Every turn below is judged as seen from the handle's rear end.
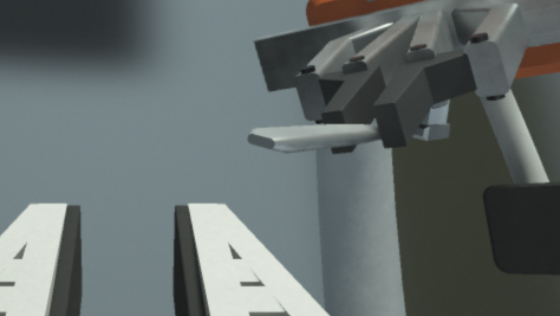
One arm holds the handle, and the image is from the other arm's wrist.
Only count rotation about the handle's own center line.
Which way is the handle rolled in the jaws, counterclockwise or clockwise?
Counterclockwise
